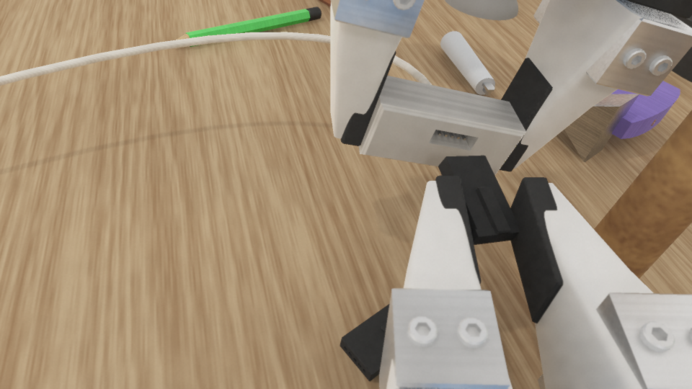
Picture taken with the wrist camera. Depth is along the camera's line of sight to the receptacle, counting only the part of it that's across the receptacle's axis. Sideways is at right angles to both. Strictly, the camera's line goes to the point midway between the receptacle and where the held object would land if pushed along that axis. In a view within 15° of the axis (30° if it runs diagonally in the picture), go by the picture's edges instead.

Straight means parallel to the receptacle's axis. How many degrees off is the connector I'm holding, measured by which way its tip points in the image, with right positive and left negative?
-2.6°

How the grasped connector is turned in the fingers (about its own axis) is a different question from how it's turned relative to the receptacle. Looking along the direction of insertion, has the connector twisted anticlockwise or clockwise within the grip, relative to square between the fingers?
clockwise

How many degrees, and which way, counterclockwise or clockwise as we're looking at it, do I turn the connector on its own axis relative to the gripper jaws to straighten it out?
19.0 degrees counterclockwise

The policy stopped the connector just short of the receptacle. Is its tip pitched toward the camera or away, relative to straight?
Its tip is pitched toward the camera.
